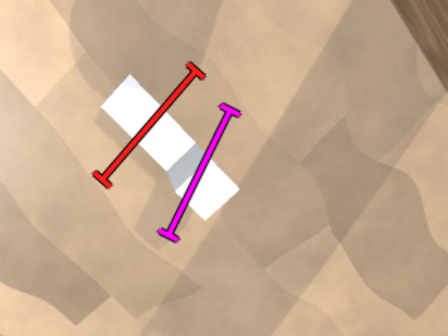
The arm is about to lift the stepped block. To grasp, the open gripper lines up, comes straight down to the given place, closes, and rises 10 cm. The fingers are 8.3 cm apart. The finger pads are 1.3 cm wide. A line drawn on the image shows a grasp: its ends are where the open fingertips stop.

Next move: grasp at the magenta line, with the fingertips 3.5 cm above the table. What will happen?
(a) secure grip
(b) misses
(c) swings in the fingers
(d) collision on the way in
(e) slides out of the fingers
a
